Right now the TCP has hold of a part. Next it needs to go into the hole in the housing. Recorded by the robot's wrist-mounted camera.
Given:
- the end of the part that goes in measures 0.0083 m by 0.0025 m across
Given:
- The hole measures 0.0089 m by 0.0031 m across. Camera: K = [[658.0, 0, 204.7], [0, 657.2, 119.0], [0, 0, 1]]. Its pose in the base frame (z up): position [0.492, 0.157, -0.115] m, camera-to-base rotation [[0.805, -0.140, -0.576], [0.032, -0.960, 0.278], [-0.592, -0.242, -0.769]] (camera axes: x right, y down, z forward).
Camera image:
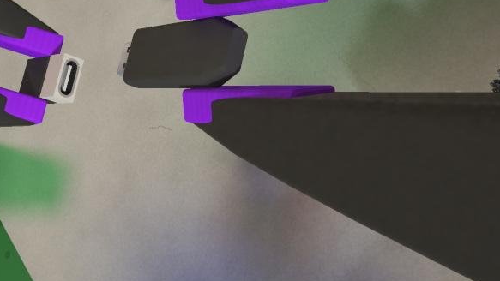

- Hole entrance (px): (68, 77)
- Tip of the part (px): (124, 59)
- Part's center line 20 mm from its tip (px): (167, 56)
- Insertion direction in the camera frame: [-0.62, 0.00, 0.78]
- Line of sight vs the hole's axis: 26.9°
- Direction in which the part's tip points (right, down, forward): [-0.55, -0.04, 0.83]
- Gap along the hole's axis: 19 mm
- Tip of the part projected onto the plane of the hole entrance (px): (86, 64)

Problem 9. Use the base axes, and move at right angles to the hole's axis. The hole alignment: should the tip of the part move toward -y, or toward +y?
-y

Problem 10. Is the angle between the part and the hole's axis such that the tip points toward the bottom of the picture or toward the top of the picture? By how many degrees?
1.3° up

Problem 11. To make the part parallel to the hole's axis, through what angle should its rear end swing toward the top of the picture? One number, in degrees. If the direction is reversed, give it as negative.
1.3

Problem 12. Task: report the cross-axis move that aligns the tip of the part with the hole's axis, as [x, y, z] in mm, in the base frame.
[-1.9, -4.4, 3.8]

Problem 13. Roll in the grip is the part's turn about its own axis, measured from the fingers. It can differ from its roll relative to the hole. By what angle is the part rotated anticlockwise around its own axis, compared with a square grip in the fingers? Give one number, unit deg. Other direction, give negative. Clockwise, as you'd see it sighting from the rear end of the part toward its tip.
-21.0

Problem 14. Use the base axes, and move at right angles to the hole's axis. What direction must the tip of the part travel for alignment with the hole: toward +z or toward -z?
+z

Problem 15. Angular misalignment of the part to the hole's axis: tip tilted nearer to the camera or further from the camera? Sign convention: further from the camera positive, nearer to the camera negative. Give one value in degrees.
5.2

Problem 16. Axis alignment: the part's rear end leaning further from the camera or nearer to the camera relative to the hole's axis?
Nearer

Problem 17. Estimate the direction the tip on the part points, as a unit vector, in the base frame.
[-0.92, 0.25, -0.31]

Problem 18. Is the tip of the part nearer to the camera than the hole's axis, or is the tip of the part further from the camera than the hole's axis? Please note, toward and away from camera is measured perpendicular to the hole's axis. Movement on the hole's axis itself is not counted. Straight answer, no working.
Further

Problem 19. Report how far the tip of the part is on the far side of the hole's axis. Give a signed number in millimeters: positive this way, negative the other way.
5
